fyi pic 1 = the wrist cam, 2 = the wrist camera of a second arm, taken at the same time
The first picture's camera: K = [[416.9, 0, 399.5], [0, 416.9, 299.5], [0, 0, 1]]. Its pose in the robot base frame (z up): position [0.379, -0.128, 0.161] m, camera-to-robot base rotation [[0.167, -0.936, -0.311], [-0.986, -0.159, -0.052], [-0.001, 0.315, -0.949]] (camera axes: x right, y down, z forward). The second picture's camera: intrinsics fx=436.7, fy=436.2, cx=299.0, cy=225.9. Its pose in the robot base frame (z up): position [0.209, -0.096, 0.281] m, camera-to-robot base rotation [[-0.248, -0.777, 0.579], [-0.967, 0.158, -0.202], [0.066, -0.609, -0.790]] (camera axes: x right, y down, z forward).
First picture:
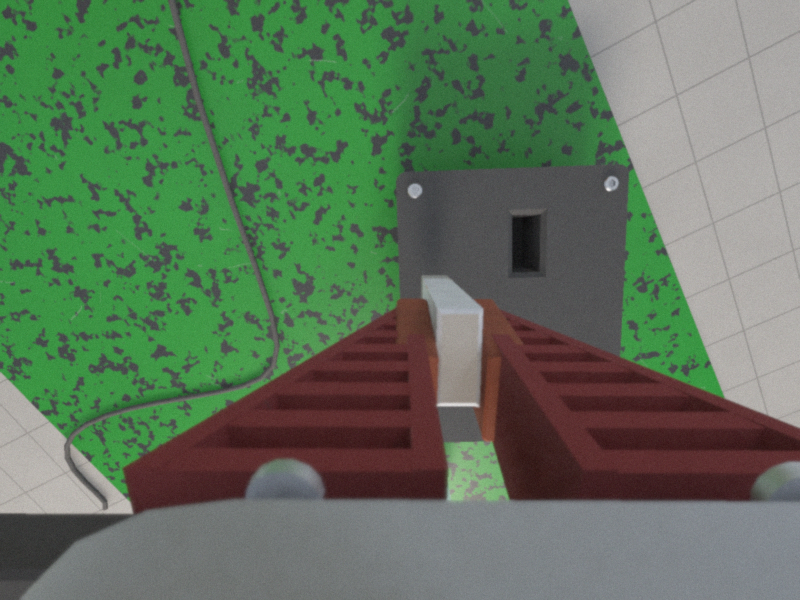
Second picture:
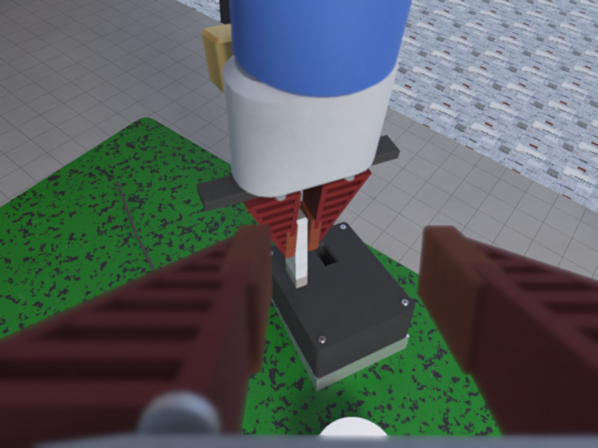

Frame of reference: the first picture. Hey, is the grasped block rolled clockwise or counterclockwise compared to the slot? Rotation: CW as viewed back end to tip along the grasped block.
clockwise

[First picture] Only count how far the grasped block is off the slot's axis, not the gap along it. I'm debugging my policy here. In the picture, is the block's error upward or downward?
Downward

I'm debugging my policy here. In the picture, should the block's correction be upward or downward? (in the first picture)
Upward

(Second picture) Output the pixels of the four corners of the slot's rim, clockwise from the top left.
x=313, y=247, x=324, y=243, x=336, y=260, x=325, y=264

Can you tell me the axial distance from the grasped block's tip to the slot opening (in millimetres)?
7.7 mm

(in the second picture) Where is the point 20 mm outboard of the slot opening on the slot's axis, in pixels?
x=325, y=233

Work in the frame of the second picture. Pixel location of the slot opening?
x=324, y=254

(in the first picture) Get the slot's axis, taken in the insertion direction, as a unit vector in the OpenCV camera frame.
[0.01, -0.15, 0.99]

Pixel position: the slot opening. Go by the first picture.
x=527, y=243

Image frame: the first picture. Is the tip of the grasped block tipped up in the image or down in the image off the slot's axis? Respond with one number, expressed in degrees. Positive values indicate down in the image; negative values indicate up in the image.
0

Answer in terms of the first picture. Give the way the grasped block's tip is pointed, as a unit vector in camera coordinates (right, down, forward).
[0.01, -0.15, 0.99]

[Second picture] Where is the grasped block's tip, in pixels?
x=296, y=277

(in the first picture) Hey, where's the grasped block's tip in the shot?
x=433, y=302

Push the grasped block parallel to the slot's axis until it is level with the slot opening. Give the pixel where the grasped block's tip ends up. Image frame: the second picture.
x=296, y=285

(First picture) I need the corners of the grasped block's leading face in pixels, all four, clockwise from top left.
x=424, y=277, x=443, y=277, x=442, y=327, x=423, y=327

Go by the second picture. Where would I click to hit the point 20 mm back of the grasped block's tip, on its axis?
x=296, y=256

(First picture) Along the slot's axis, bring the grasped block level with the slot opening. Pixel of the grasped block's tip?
x=431, y=298

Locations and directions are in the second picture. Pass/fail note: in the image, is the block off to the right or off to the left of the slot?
Off to the left

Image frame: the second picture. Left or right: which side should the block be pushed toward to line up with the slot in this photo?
right
